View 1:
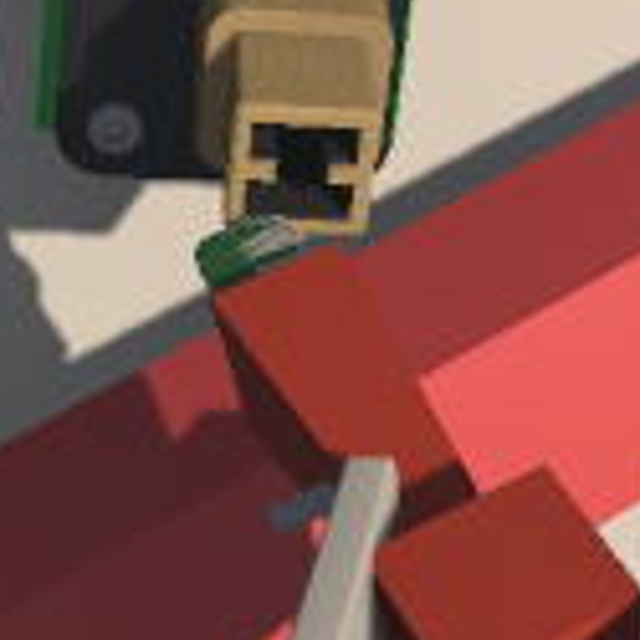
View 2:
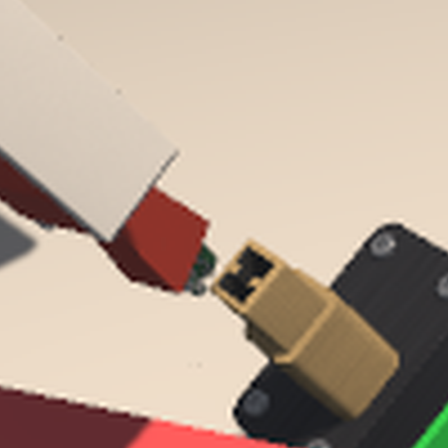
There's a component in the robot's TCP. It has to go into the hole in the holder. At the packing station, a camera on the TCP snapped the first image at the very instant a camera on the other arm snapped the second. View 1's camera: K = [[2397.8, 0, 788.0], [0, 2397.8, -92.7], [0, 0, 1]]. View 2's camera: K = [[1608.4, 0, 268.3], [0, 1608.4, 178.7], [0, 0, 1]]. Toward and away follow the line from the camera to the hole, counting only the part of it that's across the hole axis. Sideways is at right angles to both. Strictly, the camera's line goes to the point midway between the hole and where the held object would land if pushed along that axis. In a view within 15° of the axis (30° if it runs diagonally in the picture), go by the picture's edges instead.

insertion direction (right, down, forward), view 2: [0.55, 0.55, 0.62]
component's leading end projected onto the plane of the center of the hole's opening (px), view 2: [210, 287]
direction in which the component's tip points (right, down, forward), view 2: [0.35, 0.40, 0.85]
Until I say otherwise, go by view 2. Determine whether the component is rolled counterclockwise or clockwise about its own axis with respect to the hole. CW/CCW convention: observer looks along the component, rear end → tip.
counterclockwise
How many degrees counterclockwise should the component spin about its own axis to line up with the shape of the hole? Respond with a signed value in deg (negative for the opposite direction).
-19
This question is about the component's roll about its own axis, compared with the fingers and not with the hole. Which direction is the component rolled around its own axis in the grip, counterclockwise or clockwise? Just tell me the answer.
counterclockwise
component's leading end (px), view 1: [233, 247]
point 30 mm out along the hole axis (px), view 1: [319, 386]
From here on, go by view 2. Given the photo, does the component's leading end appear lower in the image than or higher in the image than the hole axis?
lower
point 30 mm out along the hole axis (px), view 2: [136, 175]
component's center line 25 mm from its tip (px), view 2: [137, 223]
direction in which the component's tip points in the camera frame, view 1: [-0.53, -0.41, 0.75]
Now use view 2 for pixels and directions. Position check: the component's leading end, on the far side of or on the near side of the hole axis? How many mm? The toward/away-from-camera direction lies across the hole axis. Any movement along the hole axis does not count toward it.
far side, 4.5 mm
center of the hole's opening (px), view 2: [245, 274]
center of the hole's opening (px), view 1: [301, 173]
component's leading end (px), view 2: [199, 278]
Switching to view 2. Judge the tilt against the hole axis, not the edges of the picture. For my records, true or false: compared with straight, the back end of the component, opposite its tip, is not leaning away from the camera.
True
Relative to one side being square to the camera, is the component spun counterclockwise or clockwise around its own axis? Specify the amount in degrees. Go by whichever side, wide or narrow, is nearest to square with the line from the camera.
Hard to tell from this view: somewhere between 10 degrees clockwise and 28 degrees counterclockwise. A closer look or another angle would help.
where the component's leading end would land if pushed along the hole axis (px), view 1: [232, 227]
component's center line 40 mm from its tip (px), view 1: [445, 557]
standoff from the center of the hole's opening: 3.0 mm
